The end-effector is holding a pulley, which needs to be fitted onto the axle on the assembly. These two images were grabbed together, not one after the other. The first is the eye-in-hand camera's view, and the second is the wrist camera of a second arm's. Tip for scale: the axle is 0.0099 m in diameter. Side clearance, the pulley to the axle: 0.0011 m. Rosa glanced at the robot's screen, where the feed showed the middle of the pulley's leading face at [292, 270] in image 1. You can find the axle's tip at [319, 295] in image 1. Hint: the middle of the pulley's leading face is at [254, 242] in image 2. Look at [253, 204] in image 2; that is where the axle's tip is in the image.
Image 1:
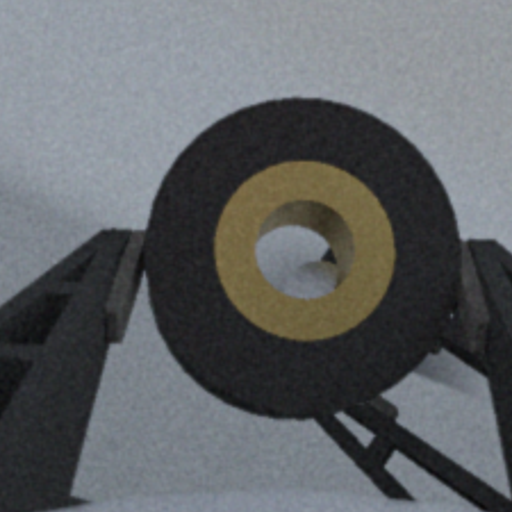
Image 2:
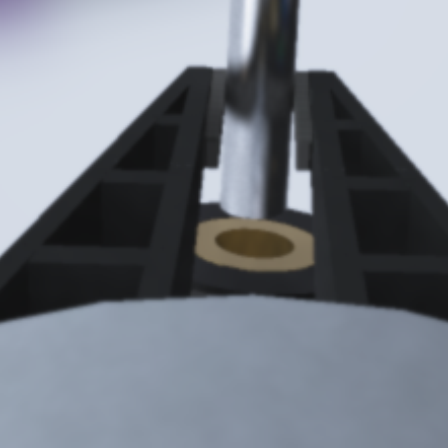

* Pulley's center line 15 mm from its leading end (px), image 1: [305, 249]
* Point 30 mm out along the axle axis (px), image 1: [325, 253]
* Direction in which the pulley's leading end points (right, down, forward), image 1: [-0.11, 0.32, 0.94]
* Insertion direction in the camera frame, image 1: [-0.01, 0.33, 0.95]
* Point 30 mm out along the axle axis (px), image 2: [243, 390]
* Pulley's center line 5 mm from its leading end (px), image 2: [251, 274]
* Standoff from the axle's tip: 8 mm
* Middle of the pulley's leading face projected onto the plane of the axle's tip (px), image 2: [257, 193]
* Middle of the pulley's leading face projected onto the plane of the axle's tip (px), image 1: [292, 281]

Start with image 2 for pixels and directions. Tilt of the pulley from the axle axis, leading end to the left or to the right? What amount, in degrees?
Right, 3 deg

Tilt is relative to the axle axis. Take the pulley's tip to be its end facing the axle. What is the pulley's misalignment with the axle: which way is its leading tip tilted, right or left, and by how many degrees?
Right, 3 degrees

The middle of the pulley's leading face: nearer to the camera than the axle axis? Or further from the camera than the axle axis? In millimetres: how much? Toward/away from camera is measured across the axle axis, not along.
Further, 4 mm

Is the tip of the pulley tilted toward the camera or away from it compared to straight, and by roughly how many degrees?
Away from the camera, 5°

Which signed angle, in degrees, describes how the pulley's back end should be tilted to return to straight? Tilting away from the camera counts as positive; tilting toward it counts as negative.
+5°
